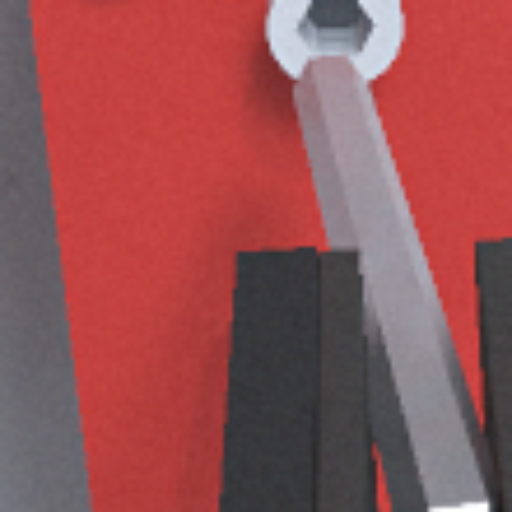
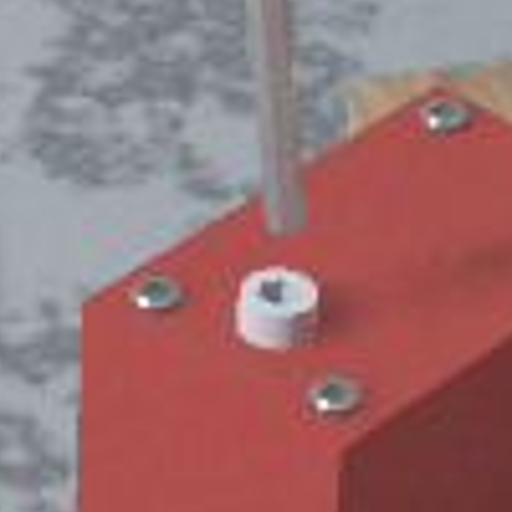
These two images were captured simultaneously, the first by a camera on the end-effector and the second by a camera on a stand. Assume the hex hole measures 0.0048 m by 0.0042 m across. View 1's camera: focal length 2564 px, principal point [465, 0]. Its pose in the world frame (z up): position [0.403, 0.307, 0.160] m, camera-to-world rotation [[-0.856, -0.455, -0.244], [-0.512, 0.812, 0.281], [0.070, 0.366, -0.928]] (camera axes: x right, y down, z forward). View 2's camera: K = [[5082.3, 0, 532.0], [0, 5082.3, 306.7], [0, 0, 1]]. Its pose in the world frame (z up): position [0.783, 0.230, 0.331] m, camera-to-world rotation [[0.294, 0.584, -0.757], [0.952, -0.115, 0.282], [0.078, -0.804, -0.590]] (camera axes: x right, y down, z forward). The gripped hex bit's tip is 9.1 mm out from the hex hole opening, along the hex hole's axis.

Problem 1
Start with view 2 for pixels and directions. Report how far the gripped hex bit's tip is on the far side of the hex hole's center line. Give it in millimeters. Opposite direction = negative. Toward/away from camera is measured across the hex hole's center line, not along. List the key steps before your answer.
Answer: View 2: tip at [285, 224], hex hole at [278, 292]
View 1: tip at [329, 86], hex hole at [335, 27]
Let g be the gap along the axis, d the offset away from view 2's camera, and s the offset to the right in view 2
s ≈ 0.3 mm
In view 2 it looks 7.1 mm out along the axis: 0.81 g + 0.59 d = 7.1
In view 1 it looks -0.5 mm across the axis (right is positive): 0.64 d - 0.77 s = -0.5
Solving: g = 9.1 mm, d = -0.4 mm
Final answer: -0.4

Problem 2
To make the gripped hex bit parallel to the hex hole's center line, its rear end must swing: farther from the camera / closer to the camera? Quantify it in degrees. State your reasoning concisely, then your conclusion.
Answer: If it were straight, the gripped hex bit would be seen about 55° from end-on
It's seen about 53° from end-on
Its rear end leans 55 - 53 = 2° closer to the camera, so its tip points farther from the camera
Final answer: Farther, 2°

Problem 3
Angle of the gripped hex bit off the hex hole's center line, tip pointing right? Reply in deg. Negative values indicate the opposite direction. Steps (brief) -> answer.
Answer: Tip at [285, 224]
20 mm back along its center line: [272, 66]
If it were straight, that would be at [295, 63]
The difference has a component of 23.1 px left
At about 9.89 px/mm, that's 23.1 / 9.89 = 2.3 mm
Its rear end leans asin(2.3 / 20) = 7° that way, so its tip points right
Final answer: 7
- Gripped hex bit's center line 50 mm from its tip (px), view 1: [440, 476]
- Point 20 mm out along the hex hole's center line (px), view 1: [344, 169]
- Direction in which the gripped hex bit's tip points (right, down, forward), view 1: [-0.14, -0.27, 0.95]
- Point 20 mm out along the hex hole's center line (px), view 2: [288, 134]
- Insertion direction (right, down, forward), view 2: [-0.08, 0.80, 0.59]
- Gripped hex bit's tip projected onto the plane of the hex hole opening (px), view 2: [281, 295]
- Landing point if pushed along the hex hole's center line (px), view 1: [326, 26]

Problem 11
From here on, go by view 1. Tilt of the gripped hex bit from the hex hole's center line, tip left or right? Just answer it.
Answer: Left

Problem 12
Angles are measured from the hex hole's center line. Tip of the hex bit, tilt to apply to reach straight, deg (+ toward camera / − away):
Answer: 6°

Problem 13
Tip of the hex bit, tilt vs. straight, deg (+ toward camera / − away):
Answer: -6°
